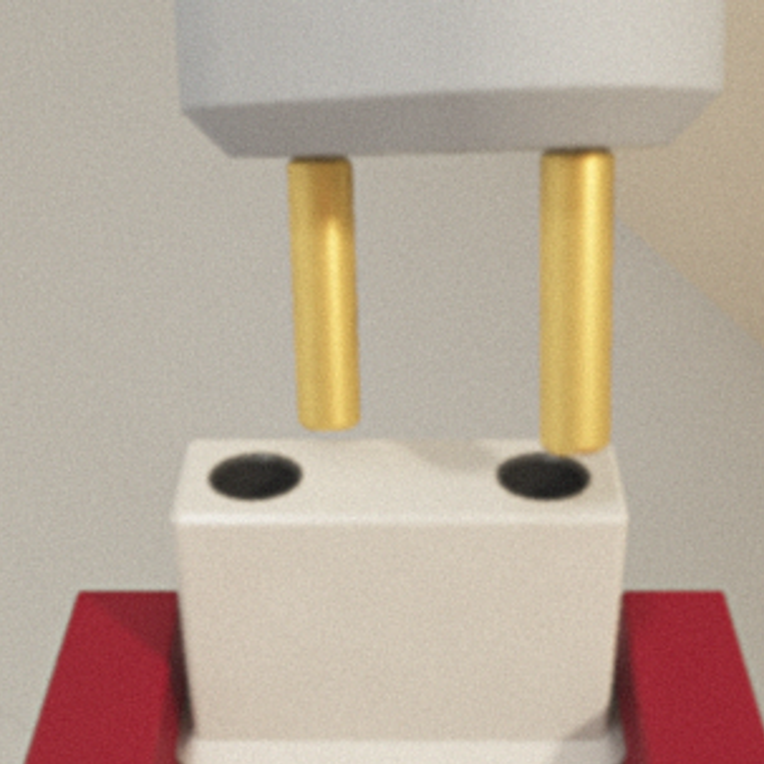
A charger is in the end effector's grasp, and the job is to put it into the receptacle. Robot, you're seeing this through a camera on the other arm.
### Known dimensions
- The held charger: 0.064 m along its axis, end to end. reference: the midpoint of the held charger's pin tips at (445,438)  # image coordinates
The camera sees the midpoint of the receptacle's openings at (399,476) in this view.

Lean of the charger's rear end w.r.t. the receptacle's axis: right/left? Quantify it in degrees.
left, 1°

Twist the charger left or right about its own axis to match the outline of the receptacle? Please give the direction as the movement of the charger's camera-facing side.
right

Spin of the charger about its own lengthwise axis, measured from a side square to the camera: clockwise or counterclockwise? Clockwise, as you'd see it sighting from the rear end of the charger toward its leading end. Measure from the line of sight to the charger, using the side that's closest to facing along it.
clockwise

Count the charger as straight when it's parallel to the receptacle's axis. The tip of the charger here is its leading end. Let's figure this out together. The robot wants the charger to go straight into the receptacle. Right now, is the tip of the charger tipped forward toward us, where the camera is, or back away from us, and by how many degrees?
Forward toward us, 20 degrees.

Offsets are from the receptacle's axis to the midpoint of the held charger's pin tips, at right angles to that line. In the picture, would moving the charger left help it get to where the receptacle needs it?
Yes

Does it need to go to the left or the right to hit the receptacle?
left
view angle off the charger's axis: 80°
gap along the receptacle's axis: 2.8 mm
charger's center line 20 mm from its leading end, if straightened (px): (450,133)
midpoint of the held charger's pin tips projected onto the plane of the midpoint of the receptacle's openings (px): (444,475)
